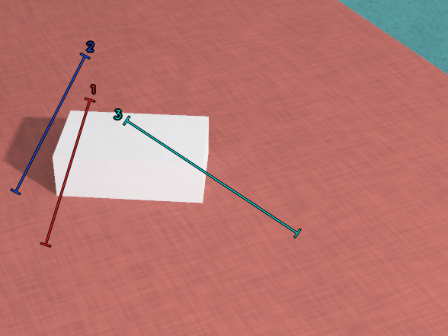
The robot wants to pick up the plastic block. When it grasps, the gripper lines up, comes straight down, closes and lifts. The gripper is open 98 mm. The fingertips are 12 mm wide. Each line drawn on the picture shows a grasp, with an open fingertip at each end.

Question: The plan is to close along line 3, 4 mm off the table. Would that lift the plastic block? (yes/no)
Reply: no
